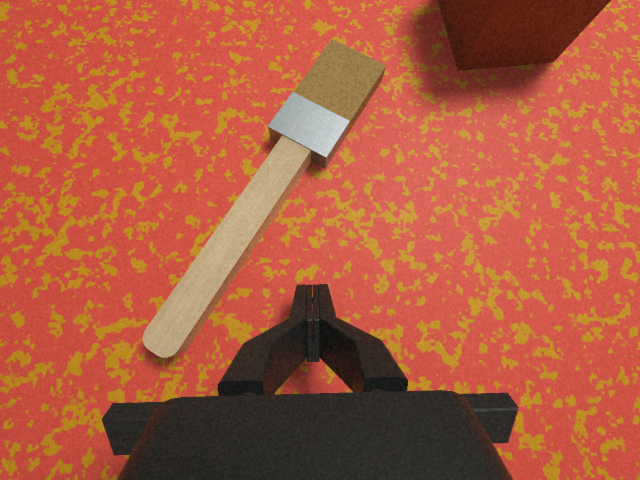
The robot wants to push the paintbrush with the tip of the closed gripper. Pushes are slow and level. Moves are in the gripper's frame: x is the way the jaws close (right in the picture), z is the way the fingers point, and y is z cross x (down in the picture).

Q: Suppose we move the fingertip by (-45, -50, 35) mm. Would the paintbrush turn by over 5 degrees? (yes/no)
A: yes

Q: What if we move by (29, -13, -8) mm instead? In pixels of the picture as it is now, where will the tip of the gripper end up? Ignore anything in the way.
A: (377, 286)
